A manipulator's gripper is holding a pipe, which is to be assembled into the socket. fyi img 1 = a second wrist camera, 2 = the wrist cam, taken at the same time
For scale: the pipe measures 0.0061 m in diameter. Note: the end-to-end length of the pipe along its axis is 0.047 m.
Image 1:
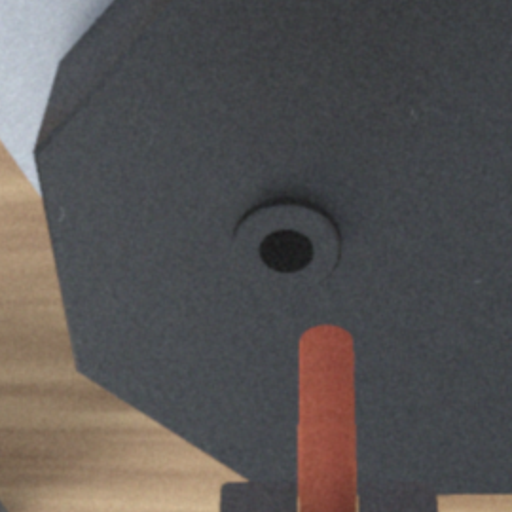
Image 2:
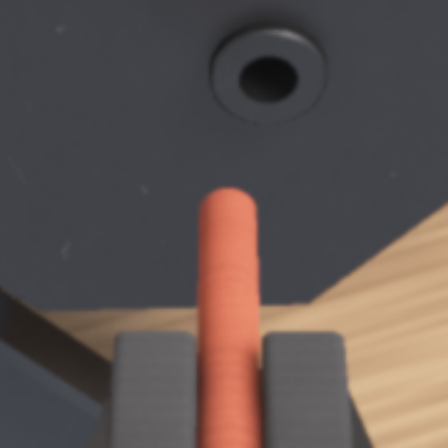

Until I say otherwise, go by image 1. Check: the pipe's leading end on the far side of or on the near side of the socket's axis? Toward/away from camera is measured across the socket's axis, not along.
near side
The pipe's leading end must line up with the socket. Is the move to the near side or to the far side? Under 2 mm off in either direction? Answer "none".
far side
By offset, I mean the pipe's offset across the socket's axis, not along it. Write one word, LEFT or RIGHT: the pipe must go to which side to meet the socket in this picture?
LEFT
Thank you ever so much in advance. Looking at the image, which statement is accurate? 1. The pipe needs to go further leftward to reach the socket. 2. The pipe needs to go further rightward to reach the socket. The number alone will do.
1
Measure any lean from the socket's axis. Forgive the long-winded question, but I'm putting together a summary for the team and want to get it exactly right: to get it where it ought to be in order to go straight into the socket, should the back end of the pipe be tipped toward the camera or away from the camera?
Toward
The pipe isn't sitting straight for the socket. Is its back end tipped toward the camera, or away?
Away
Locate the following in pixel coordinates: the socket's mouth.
(286, 251)
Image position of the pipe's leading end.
(326, 343)
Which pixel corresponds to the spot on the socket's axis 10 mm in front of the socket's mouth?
(284, 301)
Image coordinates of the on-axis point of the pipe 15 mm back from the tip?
(327, 444)
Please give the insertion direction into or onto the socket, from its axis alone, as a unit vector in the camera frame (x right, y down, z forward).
[0.08, -0.65, 0.76]
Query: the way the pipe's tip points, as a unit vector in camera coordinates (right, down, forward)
[0.06, -0.72, 0.69]
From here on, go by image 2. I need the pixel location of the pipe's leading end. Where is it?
(227, 211)
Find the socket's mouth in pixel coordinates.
(268, 80)
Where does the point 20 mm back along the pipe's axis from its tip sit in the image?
(228, 329)
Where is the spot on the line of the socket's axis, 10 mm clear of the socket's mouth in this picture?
(271, 132)
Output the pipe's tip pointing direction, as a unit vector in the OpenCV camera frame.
[0.08, -0.56, 0.83]
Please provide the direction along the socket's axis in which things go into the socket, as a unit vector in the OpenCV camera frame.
[0.06, -0.64, 0.76]
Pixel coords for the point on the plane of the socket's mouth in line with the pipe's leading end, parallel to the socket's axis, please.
(224, 97)
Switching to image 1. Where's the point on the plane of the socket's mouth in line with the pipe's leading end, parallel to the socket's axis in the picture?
(327, 235)
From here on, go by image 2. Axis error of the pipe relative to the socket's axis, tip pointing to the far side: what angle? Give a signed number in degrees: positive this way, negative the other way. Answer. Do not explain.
6
